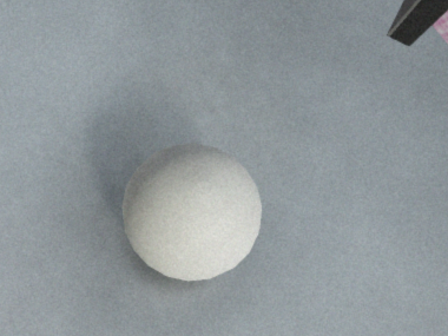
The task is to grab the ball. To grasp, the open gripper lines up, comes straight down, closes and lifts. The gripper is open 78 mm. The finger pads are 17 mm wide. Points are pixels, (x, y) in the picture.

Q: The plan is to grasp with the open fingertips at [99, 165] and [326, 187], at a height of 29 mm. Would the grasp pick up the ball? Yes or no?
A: Yes
